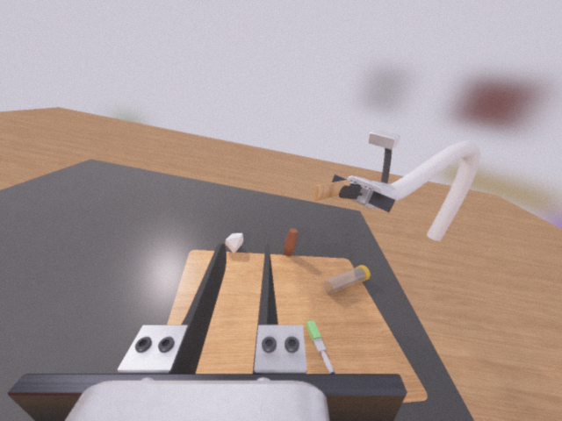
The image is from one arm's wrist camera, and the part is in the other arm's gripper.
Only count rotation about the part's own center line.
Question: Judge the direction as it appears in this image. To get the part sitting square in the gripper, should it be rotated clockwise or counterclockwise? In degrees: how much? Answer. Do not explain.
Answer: Clockwise, 5°

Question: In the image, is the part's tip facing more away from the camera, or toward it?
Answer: Toward

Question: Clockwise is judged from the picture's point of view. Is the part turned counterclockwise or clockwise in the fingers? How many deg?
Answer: Counterclockwise, 5°
